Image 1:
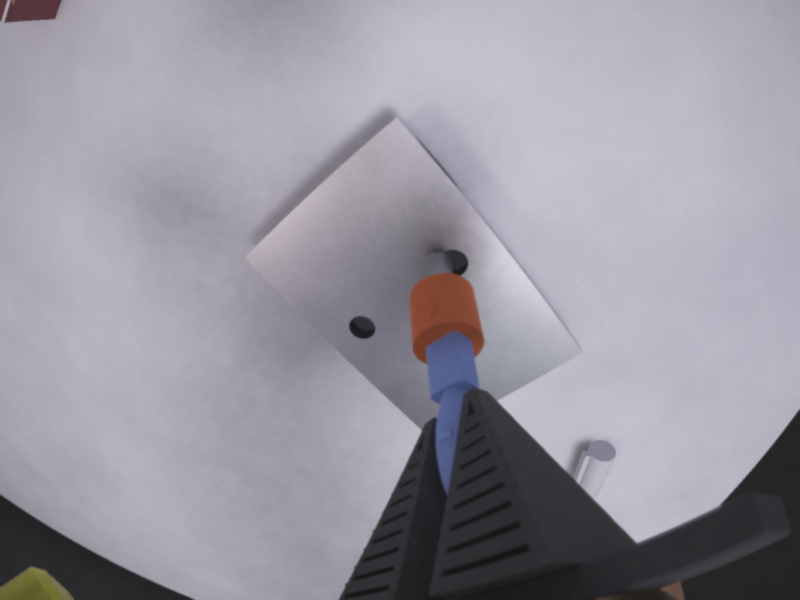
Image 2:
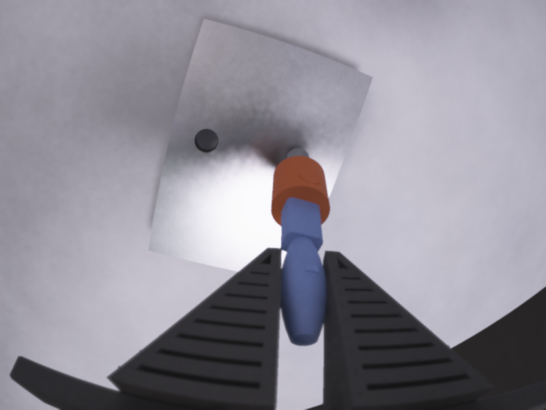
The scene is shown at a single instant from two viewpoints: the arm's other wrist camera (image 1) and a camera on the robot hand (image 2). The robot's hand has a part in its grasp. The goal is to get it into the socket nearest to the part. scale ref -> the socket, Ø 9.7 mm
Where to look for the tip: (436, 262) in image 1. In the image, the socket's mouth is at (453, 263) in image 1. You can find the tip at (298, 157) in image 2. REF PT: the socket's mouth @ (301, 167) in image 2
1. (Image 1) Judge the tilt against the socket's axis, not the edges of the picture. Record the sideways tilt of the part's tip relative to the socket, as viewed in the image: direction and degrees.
Left, 10.5°

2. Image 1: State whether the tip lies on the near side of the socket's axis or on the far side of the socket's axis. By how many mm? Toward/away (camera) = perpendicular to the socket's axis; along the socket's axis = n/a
Near side, 0.4 mm

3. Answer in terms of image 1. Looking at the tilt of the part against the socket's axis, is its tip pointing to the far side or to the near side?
Near side

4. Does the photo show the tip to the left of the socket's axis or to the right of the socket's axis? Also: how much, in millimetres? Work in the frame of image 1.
Left, 5.5 mm

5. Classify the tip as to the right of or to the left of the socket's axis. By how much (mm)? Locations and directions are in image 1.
Left, 5.5 mm
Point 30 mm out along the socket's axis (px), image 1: (450, 308)
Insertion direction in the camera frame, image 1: [0.13, -0.48, 0.87]
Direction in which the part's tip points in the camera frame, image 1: [-0.04, -0.71, 0.70]
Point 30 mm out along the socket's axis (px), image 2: (320, 190)
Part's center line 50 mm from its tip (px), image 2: (301, 243)
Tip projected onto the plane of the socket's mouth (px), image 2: (297, 156)
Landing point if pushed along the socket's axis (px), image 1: (437, 260)
